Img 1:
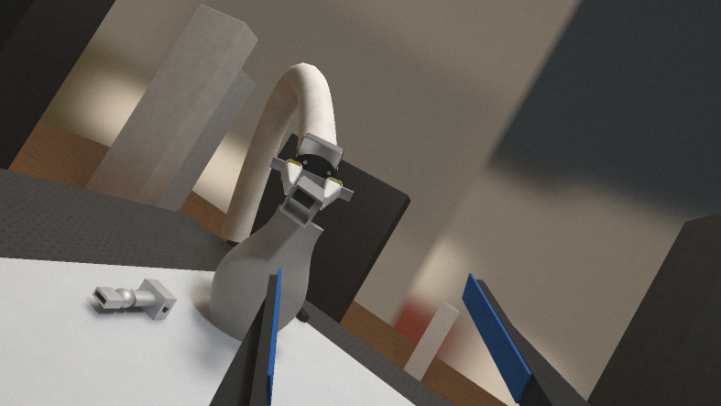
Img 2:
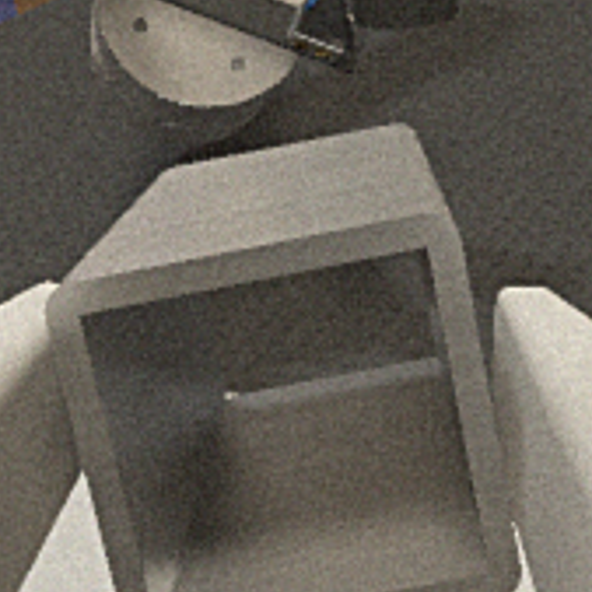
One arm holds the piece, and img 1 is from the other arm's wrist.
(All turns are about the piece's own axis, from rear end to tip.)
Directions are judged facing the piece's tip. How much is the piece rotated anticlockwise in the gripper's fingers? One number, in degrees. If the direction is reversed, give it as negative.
-12
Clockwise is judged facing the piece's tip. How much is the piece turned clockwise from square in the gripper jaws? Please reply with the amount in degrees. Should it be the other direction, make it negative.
12
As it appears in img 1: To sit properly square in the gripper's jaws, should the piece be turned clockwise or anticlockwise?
Anticlockwise
